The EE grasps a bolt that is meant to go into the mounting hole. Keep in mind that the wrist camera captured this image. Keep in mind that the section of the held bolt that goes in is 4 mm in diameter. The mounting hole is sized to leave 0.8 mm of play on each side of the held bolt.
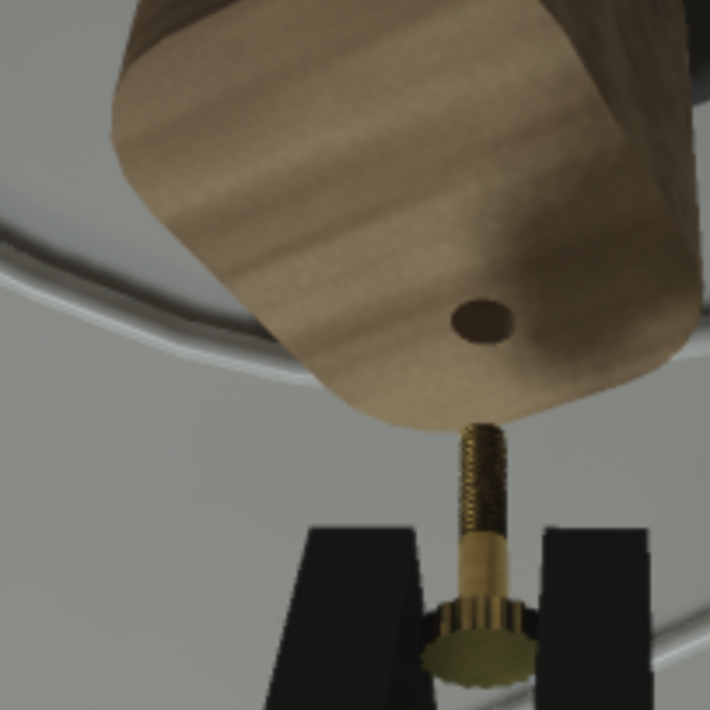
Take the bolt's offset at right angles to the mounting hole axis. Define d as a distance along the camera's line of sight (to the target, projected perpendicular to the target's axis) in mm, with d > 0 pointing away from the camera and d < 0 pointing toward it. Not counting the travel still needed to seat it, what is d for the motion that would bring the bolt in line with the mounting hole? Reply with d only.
-3
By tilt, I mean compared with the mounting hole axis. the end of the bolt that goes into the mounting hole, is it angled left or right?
left
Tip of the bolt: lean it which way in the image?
Right
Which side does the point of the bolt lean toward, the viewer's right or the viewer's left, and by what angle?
The viewer's left, 2°
